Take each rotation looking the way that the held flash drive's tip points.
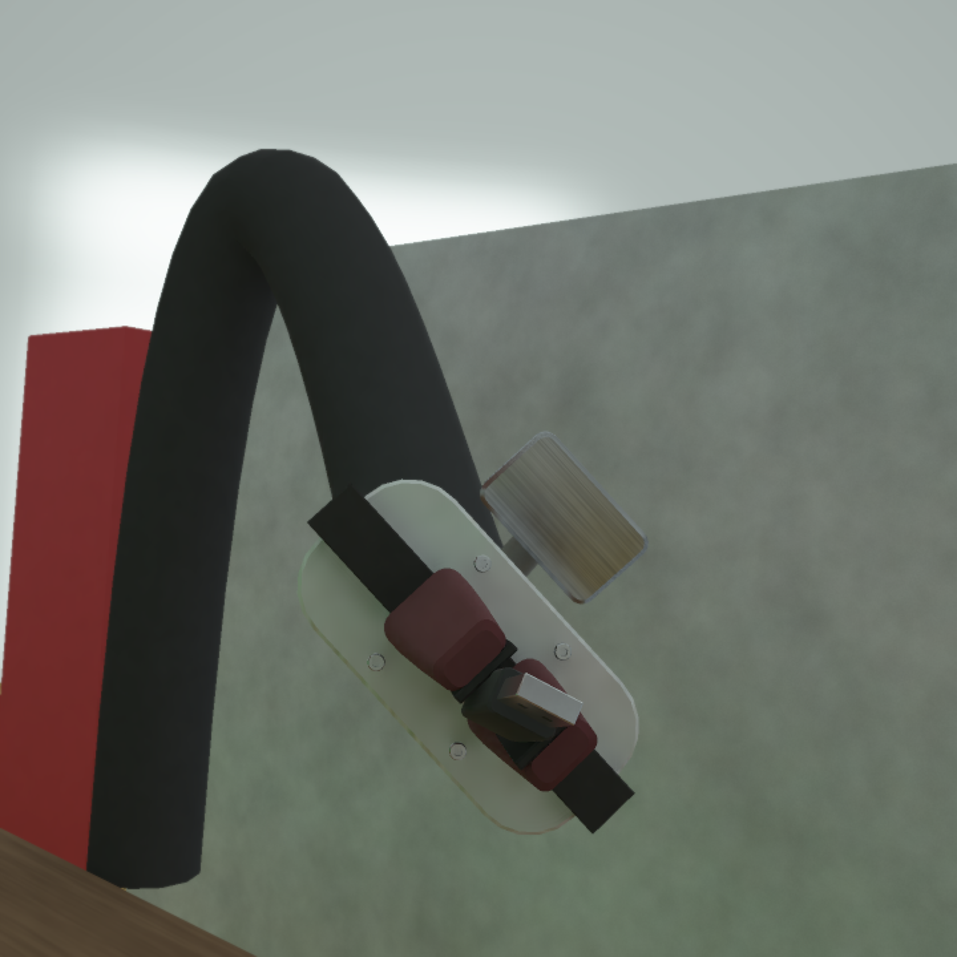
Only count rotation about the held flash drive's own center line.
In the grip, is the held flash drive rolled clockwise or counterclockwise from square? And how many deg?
Clockwise, 20 degrees
